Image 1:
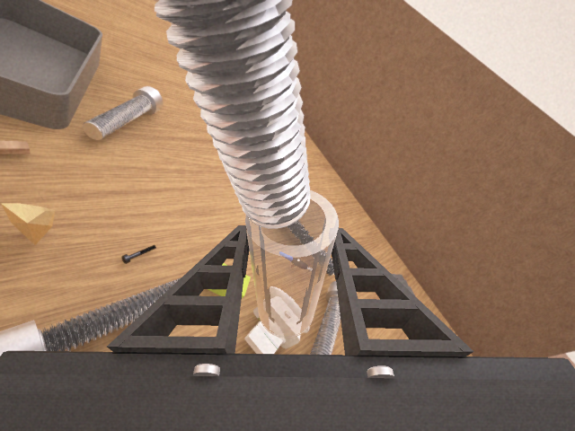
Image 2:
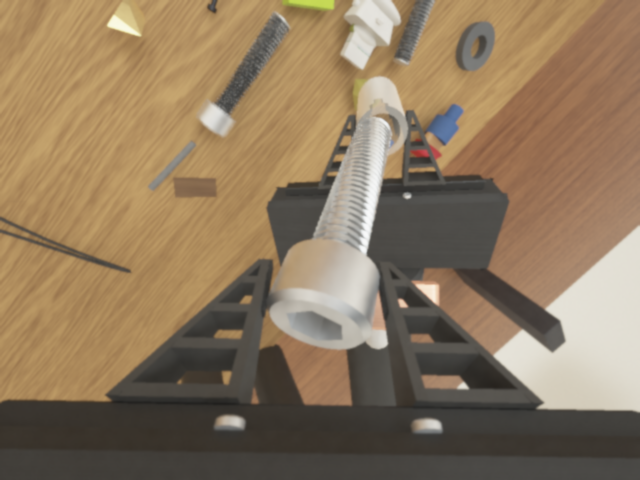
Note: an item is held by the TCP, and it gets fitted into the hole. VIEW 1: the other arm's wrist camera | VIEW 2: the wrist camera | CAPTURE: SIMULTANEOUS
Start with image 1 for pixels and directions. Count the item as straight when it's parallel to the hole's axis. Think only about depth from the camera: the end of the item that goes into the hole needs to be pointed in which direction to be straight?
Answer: Toward the camera
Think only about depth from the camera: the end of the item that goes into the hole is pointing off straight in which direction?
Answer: Away from the camera
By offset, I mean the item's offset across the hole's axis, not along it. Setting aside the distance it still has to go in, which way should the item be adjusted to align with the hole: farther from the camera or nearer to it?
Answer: Nearer
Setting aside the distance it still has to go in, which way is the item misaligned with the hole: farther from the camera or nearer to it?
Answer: Farther
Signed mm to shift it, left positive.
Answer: -5 mm
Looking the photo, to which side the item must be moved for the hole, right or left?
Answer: Right
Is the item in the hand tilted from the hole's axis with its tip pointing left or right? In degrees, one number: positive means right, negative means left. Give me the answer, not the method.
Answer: 9
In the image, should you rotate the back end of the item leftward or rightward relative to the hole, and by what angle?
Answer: Rightward, 9°
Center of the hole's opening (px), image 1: [292, 217]
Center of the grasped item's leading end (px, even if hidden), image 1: [276, 201]
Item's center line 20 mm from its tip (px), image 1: [262, 147]
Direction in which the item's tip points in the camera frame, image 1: [0.13, 0.58, 0.80]
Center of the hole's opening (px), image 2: [381, 132]
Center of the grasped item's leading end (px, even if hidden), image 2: [372, 134]
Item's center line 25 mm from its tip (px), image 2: [365, 159]
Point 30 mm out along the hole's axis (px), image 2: [383, 155]
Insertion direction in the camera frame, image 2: [0.12, -0.65, 0.75]
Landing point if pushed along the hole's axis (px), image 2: [372, 130]
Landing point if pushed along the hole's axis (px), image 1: [277, 214]
